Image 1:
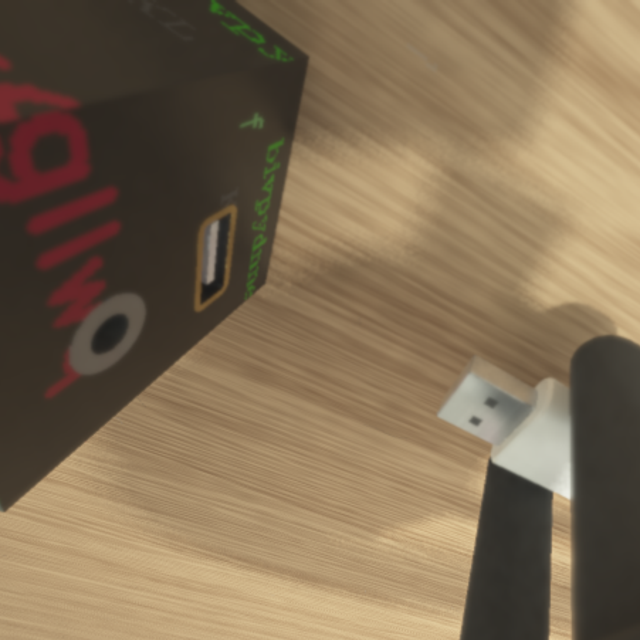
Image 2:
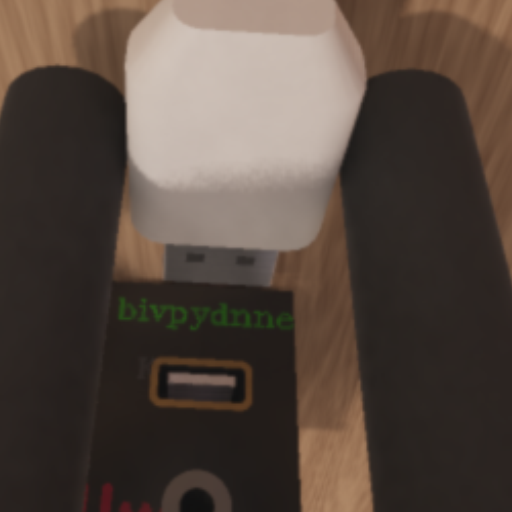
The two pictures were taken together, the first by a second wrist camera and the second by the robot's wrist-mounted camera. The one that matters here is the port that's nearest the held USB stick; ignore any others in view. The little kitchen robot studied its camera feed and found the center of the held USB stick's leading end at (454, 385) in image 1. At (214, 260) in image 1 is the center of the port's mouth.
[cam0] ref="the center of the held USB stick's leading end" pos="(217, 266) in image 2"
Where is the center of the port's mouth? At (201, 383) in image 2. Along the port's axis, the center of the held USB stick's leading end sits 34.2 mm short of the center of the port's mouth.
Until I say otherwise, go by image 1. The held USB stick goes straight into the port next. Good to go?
Yes. It's lined up and straight, so slide it straight in.
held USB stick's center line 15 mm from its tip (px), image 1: (532, 427)
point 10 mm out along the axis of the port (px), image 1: (295, 303)
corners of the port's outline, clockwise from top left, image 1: (204, 227), (231, 210), (223, 287), (199, 306)
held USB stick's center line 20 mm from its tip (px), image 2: (231, 162)
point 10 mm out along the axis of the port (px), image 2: (205, 355)
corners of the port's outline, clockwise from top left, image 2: (158, 363), (245, 368), (245, 403), (156, 399)
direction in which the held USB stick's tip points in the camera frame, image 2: [-0.06, 0.62, 0.78]
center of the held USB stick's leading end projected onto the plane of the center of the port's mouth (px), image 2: (201, 380)
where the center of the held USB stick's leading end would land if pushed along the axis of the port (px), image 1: (216, 259)
